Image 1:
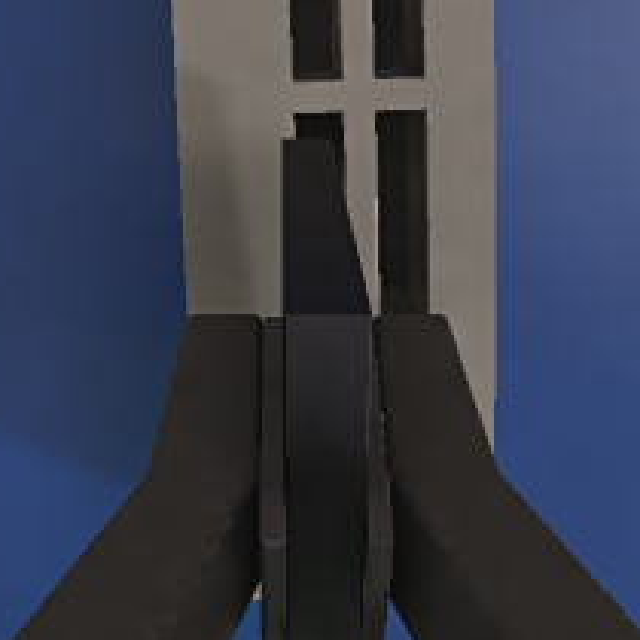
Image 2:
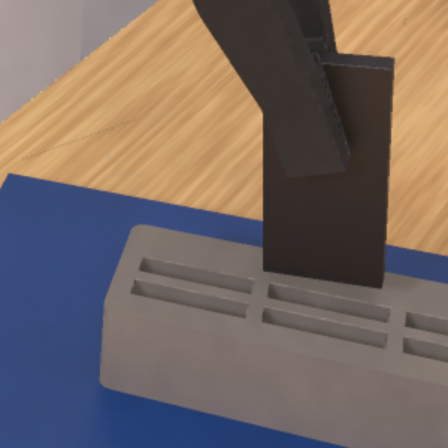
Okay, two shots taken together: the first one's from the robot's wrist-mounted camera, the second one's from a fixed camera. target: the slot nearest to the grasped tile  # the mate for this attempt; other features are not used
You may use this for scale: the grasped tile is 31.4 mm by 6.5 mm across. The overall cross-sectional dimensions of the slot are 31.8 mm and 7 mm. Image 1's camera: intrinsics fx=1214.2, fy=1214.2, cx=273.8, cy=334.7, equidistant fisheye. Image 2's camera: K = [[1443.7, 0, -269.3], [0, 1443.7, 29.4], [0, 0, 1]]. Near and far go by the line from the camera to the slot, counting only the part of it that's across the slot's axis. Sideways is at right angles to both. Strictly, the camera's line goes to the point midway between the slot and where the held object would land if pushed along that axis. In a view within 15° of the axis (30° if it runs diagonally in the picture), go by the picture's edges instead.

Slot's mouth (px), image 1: (321, 225)
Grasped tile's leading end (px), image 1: (305, 253)
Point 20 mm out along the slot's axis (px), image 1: (327, 252)
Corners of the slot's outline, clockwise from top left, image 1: (293, 113), (343, 111), (349, 333), (300, 335)
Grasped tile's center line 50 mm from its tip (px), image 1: (318, 401)
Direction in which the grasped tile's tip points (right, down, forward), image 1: [0.00, -0.35, 0.94]
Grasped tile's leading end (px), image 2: (322, 273)
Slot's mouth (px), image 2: (328, 302)
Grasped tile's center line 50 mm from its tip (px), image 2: (326, 121)
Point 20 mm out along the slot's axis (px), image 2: (336, 245)
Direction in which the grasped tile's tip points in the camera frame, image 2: [0.16, 0.89, 0.43]
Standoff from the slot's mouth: 8 mm
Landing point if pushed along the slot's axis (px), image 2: (319, 295)
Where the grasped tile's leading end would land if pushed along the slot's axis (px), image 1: (304, 242)
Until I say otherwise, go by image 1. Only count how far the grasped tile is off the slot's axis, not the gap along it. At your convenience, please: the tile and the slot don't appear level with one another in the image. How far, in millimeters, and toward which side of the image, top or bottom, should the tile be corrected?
Toward the top, 3 mm
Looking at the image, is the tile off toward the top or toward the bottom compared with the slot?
It's off toward the bottom of the image.
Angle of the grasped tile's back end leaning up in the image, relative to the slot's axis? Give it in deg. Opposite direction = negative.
-5.4
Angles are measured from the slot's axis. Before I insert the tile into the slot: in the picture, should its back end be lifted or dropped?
Lifted
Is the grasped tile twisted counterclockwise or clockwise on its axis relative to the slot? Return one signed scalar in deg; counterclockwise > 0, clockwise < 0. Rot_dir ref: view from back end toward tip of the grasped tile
-2.2
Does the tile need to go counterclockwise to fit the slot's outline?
Yes
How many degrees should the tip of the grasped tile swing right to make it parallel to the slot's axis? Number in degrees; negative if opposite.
+0.2
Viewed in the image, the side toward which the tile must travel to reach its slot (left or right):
Right
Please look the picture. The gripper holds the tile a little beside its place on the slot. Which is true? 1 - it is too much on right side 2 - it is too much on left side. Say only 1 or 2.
2
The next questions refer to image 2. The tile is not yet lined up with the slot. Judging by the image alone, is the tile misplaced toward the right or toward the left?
Toward the left
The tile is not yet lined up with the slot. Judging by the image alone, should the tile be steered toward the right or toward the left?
Toward the right
